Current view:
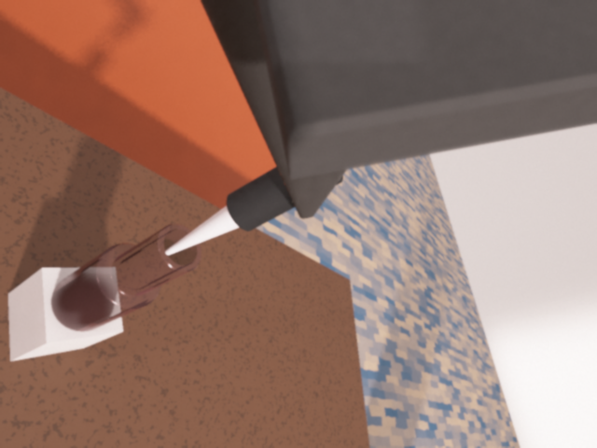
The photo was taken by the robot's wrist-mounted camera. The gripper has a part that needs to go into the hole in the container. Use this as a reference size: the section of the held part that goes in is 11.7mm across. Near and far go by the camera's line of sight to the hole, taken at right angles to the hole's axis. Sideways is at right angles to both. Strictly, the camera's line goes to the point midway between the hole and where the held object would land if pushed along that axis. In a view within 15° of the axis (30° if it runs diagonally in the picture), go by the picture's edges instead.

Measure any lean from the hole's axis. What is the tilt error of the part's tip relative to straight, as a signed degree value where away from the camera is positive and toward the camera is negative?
-13°

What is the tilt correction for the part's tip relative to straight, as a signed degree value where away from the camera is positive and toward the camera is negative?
+13°

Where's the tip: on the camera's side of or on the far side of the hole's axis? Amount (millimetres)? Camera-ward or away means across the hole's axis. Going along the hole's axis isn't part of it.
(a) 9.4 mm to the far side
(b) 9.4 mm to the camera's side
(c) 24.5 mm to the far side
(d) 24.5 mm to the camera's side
b

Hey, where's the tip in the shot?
(167, 252)

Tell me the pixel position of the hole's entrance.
(181, 247)

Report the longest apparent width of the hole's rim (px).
39 px

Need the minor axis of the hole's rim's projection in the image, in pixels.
30 px

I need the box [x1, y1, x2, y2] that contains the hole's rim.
[163, 229, 197, 265]

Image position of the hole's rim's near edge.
(167, 255)

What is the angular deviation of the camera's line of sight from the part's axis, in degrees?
52°

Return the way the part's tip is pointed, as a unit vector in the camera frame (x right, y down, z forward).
[-0.85, 0.43, 0.31]

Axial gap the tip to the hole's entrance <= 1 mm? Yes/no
yes

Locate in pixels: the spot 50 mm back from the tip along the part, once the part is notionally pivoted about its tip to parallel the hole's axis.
(238, 212)

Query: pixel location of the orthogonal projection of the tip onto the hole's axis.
(181, 246)

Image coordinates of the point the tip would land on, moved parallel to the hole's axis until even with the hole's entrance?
(166, 253)

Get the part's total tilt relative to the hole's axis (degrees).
13°
